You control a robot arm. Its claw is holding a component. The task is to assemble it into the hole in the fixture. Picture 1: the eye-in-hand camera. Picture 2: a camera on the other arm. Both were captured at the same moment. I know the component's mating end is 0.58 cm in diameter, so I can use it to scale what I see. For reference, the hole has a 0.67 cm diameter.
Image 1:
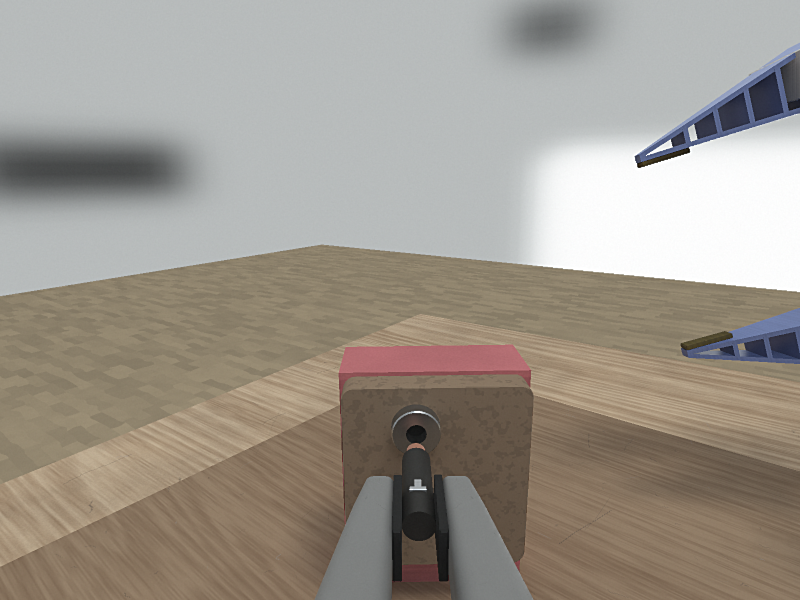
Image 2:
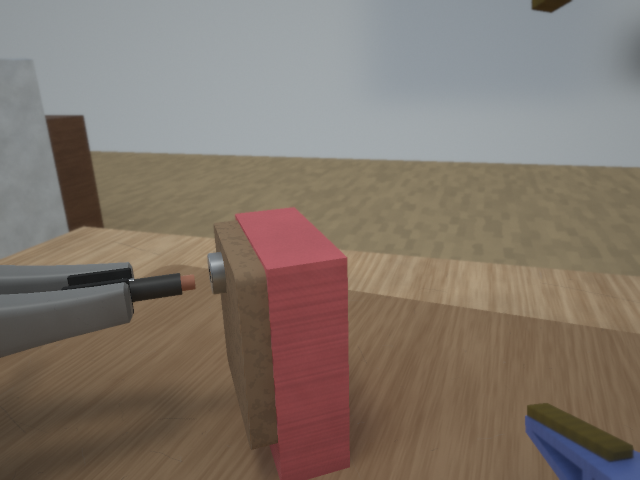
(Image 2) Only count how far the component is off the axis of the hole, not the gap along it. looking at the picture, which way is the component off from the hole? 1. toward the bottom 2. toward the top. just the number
1
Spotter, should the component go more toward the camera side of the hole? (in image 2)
Yes
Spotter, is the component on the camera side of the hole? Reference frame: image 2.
No
